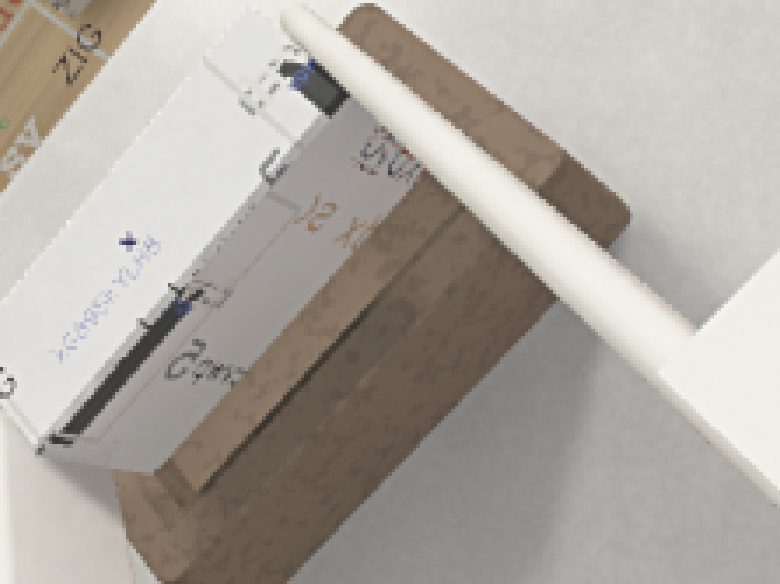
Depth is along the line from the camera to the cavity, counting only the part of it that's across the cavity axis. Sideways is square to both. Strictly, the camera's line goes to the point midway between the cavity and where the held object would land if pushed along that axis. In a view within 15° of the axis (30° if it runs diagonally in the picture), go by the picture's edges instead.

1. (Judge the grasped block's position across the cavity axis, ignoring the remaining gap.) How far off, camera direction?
2.4 mm too close to the camera.

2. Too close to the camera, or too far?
Too close.

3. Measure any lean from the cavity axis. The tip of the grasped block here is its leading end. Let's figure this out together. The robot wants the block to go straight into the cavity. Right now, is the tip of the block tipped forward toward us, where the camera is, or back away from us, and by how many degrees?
Back away from us, 6 degrees.

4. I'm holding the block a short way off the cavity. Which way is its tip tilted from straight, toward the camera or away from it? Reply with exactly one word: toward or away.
away

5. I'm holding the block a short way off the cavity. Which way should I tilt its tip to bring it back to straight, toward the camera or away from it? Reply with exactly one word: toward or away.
toward

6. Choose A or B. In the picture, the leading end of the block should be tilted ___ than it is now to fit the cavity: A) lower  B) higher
A
